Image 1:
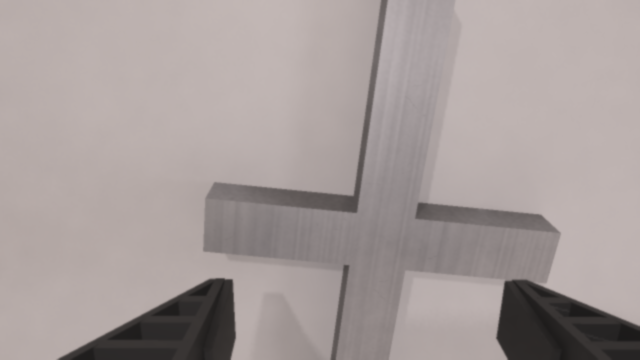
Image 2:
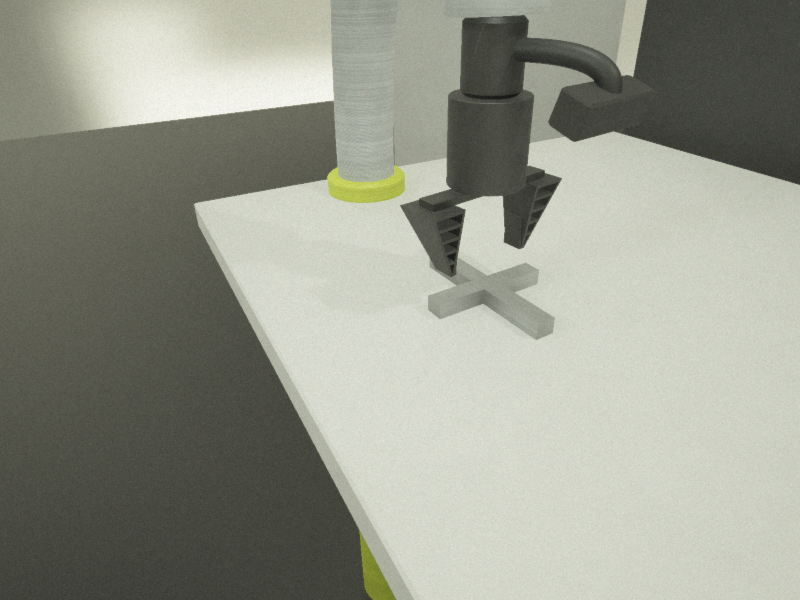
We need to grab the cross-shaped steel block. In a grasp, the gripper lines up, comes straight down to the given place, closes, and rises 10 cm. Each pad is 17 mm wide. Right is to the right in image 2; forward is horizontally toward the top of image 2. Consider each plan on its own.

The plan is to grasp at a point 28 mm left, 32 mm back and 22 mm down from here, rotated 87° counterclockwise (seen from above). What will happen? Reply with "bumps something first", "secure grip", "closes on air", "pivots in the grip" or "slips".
secure grip

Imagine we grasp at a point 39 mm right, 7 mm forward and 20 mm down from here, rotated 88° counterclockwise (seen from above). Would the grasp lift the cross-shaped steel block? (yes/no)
yes

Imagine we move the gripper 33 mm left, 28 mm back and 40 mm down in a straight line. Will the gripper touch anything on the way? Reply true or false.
true
